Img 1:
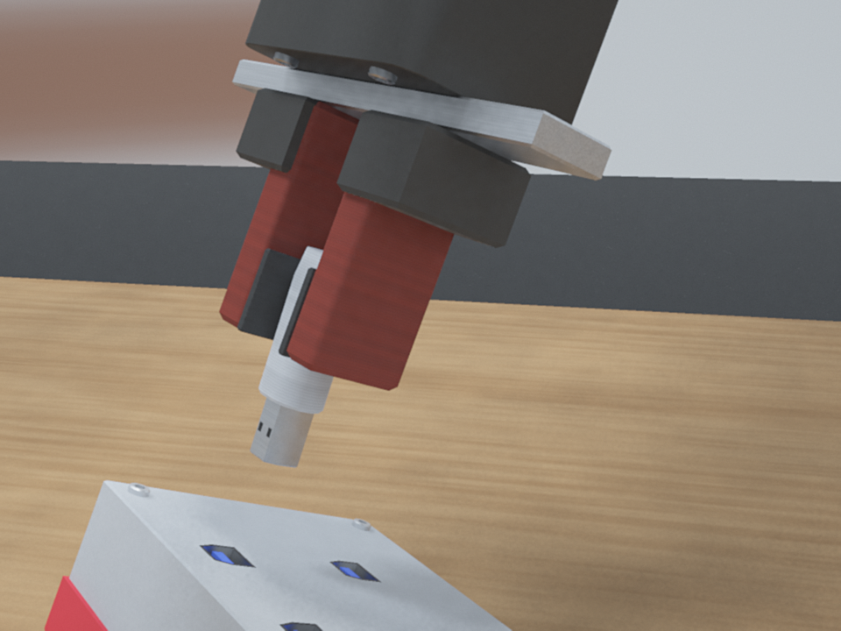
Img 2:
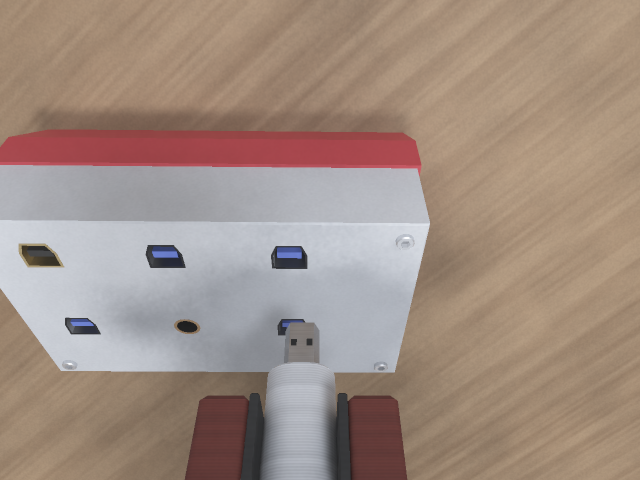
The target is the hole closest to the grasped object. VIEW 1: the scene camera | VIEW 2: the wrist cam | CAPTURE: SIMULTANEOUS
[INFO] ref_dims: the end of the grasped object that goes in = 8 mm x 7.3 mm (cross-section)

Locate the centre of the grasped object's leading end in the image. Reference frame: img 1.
[271, 459]
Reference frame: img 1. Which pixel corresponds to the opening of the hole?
[225, 555]
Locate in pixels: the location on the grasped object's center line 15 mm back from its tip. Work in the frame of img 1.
[294, 387]
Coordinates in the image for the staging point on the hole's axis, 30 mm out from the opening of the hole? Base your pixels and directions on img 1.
[278, 410]
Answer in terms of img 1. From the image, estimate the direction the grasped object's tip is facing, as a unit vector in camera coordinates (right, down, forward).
[-0.31, 0.95, 0.08]
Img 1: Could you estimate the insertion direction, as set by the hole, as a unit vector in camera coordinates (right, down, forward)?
[-0.35, 0.94, 0.05]
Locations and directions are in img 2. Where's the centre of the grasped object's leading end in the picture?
[302, 331]
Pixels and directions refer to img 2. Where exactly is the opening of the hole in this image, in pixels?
[289, 257]
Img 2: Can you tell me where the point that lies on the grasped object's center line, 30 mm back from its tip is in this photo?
[299, 458]
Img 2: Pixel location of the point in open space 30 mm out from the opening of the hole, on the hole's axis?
[283, 359]
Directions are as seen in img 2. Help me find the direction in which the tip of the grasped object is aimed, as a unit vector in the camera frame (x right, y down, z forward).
[0.00, -0.68, 0.74]
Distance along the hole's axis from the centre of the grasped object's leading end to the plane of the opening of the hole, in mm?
19.3 mm
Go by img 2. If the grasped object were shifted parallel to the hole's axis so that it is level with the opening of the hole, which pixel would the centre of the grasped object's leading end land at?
[304, 270]
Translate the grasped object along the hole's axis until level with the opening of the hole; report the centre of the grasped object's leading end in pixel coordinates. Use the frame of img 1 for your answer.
[238, 549]
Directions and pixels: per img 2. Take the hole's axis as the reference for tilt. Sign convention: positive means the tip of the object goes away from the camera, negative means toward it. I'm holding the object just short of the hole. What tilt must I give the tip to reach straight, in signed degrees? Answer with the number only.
-3
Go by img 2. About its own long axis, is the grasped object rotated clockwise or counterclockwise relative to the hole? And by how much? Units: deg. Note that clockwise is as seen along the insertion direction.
Counterclockwise, 1 degree
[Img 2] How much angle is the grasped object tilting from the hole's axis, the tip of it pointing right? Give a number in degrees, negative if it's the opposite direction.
0
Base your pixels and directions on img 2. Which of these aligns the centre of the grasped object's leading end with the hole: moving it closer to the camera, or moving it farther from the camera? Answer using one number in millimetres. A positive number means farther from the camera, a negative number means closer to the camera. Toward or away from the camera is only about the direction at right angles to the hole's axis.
-4.8
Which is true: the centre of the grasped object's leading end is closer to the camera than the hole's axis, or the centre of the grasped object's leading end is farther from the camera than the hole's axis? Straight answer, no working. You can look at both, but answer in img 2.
Farther
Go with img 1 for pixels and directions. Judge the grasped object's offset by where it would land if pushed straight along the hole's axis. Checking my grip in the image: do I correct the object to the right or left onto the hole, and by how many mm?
Left, 2.0 mm
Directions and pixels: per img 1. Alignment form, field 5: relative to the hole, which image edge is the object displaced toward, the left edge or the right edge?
Right edge
